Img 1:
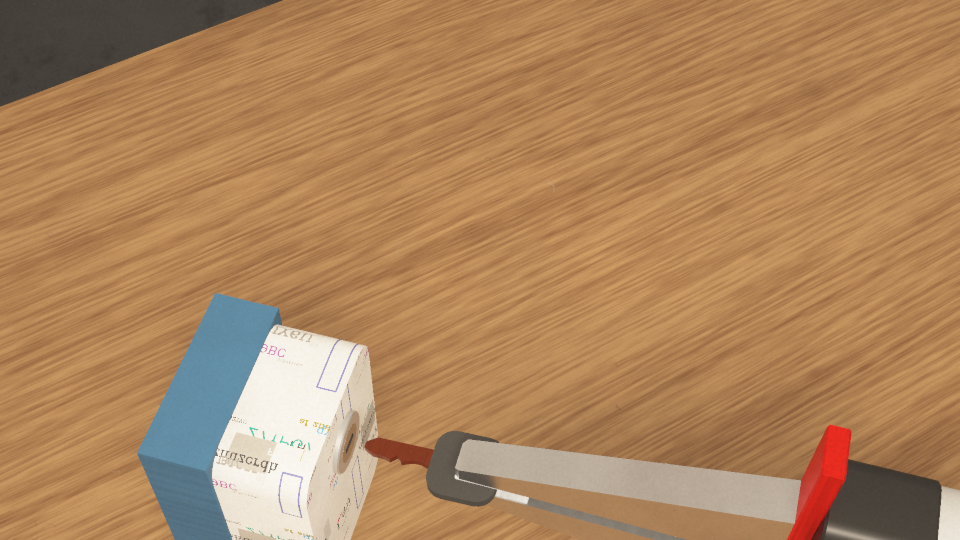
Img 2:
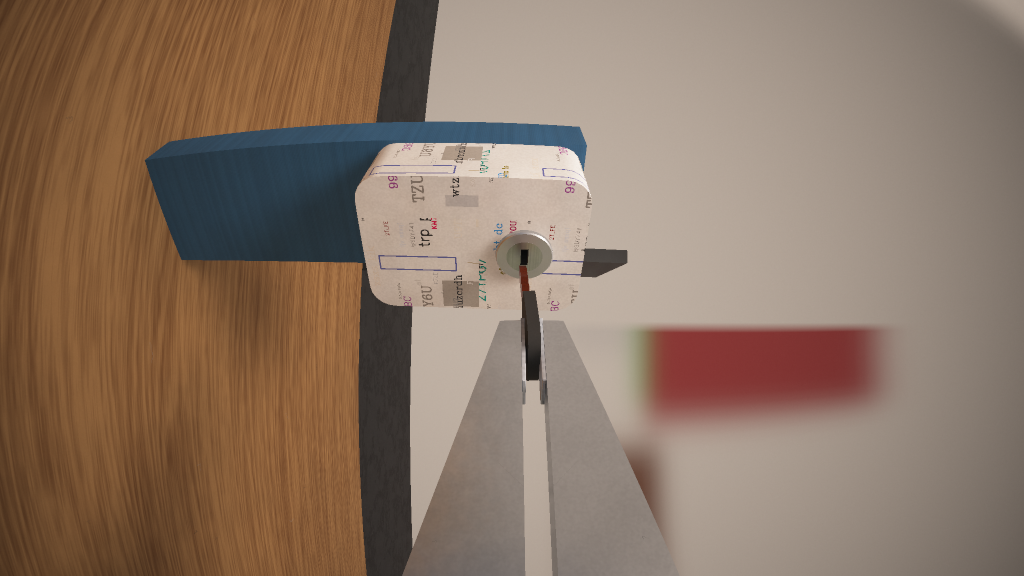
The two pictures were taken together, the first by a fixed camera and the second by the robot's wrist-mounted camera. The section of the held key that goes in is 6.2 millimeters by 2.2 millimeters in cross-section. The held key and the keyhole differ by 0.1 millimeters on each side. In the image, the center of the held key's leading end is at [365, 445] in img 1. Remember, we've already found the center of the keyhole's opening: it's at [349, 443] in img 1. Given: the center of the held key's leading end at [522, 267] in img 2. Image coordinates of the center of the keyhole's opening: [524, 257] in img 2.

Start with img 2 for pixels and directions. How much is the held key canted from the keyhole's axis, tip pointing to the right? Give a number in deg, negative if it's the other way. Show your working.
Tip at [522, 267]
30 mm back along its center line: [530, 333]
If it were straight, that would be at [524, 333]
The difference has a component of 6.0 px to the right
At about 3.59 px/mm, that's 6.0 / 3.59 = 1.7 mm
Its rear end leans asin(1.7 / 30) = 3° that way, so its tip points to the left
So: -3

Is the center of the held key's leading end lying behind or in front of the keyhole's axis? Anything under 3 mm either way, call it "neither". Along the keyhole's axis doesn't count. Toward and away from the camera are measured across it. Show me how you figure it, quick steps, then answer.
Img 2: tip at [522, 267], keyhole at [524, 257]
Img 1: tip at [365, 445], keyhole at [349, 443]
Let g be the gap along the axis, d the offset away from img 2's camera, and s the offset to the right in img 2
s ≈ -0.8 mm
In img 2 it looks 3.4 mm out along the axis: 0.59 g + 0.81 d = 3.4
In img 1 it looks 4.9 mm out along the axis: 0.98 g + 0.08 d - 0.2 s = 4.9
Solving: g = 4.8 mm, d = 0.7 mm
So: neither

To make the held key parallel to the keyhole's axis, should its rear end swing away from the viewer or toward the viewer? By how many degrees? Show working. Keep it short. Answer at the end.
If it were straight, the held key would be seen about 37° from end-on
It's seen about 38° from end-on
Its rear end leans 38 - 37 = 1° away from the viewer, so its tip points toward the viewer
So: toward, 1°

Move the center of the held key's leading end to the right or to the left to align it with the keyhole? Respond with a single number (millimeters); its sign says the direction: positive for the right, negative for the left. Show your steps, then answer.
Tip at [522, 267], keyhole at [524, 257]
Gap along the axis ≈ 4.8 mm
Pushed straight in, it lands at [522, 259]
Its miss has a component of 2.4 px to the left
Scale that way ≈ 2.98 px/mm
Offset = 2.4 / 2.98 = 0.8 mm
So: 0.8
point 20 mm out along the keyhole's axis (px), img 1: [413, 459]
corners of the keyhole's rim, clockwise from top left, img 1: [352, 431], [353, 435], [346, 454], [345, 450]
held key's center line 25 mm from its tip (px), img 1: [446, 463]
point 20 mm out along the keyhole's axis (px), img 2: [525, 296]
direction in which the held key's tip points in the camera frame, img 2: [-0.06, -0.64, 0.77]
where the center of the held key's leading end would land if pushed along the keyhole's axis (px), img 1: [350, 442]

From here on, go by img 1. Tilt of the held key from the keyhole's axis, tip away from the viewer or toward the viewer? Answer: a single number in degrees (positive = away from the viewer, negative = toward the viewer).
3
